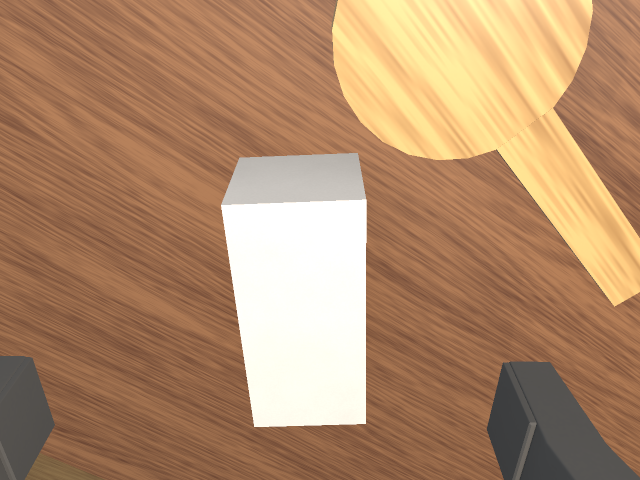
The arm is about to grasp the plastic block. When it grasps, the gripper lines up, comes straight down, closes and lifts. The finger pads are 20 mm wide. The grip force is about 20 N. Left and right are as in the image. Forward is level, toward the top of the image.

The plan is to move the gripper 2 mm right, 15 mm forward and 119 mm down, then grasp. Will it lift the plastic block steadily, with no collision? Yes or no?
No
